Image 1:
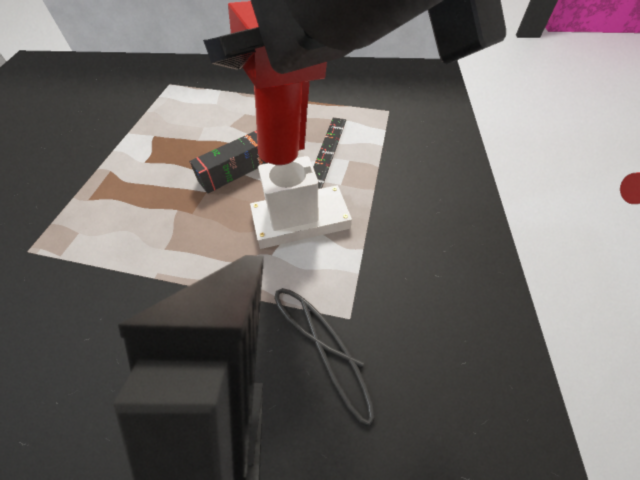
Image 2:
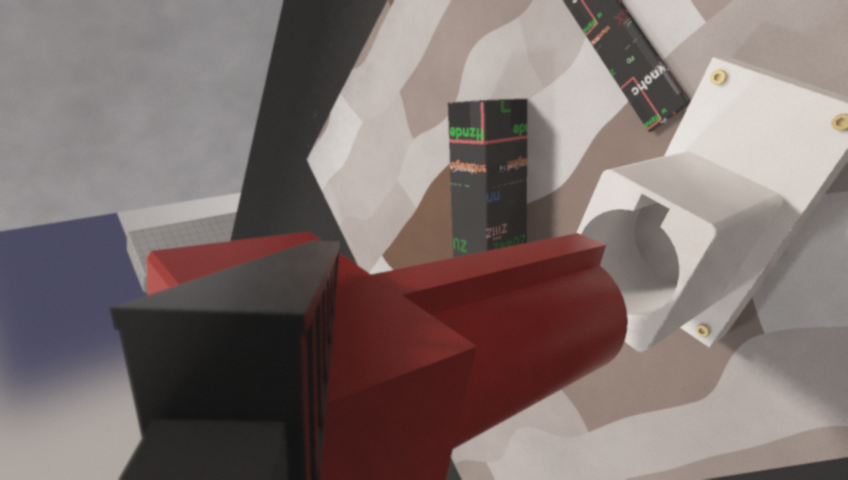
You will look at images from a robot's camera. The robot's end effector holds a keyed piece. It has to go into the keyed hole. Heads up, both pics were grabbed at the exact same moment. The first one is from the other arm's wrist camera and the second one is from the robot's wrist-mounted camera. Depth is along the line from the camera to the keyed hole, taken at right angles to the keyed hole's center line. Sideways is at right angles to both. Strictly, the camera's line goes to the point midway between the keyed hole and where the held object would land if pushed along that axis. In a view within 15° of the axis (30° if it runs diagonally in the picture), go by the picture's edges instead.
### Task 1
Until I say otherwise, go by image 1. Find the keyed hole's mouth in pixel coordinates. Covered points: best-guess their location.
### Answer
[287, 174]
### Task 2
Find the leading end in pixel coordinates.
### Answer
[278, 151]
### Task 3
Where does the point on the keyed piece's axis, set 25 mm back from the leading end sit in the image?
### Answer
[278, 127]
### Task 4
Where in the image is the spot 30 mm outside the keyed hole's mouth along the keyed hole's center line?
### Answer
[284, 149]
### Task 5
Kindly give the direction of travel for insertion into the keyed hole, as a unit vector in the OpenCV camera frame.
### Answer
[0.01, 0.58, 0.82]
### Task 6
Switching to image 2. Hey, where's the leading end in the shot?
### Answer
[570, 311]
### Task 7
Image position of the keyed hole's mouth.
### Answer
[624, 262]
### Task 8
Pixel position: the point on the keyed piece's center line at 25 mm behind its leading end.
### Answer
[518, 331]
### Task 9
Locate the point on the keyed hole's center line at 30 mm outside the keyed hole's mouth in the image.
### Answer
[571, 286]
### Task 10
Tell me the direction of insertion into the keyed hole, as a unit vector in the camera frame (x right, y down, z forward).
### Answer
[0.76, -0.21, 0.62]
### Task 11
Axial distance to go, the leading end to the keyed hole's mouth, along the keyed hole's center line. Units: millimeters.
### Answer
31.7 mm
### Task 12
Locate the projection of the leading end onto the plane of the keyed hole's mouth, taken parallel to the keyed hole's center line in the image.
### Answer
[625, 283]
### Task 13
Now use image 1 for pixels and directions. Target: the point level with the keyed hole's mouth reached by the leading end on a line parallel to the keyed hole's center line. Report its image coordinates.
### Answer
[282, 177]
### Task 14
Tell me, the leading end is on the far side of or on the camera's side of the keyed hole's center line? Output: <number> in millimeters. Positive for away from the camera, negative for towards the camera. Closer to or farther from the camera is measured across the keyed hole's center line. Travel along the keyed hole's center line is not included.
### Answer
-4.3
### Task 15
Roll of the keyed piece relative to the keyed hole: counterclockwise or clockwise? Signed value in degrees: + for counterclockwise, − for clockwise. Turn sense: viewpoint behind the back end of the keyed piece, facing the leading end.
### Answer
11
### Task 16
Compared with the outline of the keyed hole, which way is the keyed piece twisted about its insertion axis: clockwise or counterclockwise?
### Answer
It's twisted counterclockwise.
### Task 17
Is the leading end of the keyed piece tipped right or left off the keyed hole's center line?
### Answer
Left
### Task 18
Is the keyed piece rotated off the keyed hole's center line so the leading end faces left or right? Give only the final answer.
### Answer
Left
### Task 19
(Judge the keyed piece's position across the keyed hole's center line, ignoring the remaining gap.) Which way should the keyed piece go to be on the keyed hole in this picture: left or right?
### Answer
right
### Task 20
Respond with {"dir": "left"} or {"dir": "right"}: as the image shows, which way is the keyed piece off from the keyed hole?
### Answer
{"dir": "left"}
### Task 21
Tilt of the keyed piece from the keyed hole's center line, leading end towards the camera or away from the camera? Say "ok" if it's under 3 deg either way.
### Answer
ok
